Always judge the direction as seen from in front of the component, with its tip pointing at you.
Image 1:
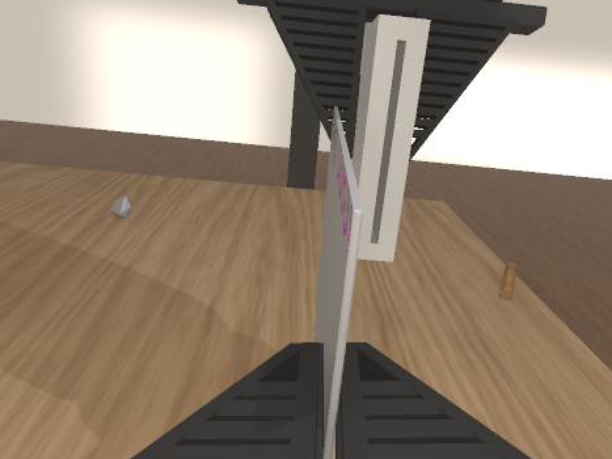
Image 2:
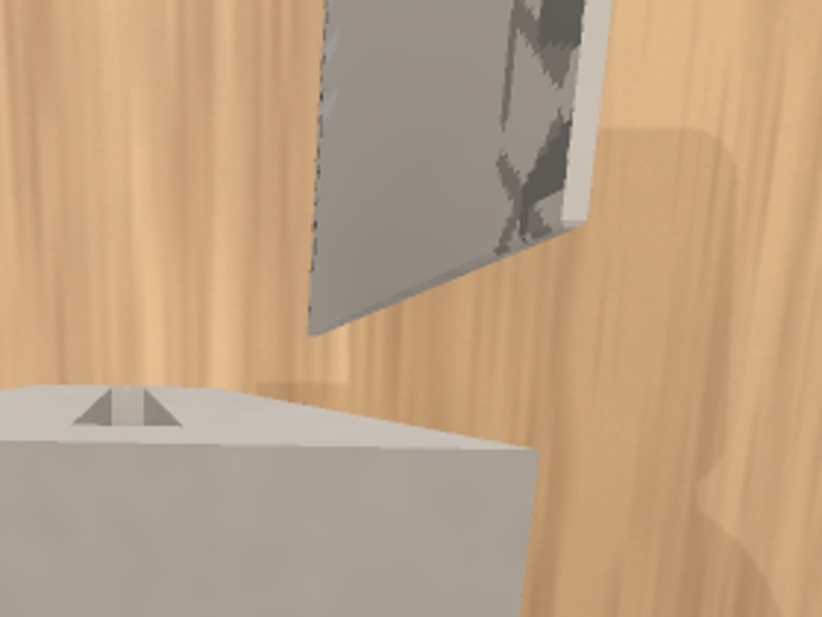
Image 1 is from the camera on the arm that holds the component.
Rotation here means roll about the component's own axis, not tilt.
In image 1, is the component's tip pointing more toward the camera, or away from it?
away
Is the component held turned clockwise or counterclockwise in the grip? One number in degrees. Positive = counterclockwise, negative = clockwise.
6
